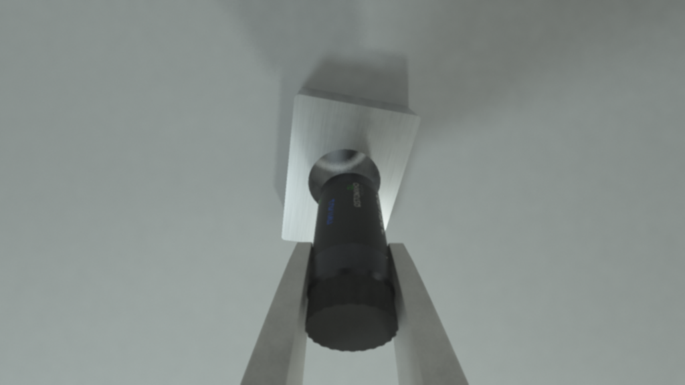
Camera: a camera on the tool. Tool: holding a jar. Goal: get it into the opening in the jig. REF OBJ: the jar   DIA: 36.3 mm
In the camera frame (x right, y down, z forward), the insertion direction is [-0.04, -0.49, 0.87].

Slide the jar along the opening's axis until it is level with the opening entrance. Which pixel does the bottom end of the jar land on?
(348, 191)
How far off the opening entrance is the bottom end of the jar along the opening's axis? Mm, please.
5.6 mm
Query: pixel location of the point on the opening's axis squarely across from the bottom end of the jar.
(344, 187)
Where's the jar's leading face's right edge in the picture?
(375, 194)
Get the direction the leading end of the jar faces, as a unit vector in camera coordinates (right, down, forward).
[0.01, -0.59, 0.81]
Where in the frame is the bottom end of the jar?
(348, 195)
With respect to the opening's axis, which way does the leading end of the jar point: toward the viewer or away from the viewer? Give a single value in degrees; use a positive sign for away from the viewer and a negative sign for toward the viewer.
-6.3
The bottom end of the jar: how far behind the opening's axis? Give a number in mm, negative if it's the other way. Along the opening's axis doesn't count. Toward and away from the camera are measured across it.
5.9
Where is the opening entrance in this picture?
(344, 183)
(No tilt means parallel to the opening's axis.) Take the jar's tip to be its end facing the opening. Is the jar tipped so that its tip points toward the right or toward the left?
Its tip points toward the right.
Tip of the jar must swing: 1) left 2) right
1
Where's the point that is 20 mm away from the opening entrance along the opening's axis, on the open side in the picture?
(346, 200)
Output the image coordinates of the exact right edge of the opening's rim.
(380, 179)
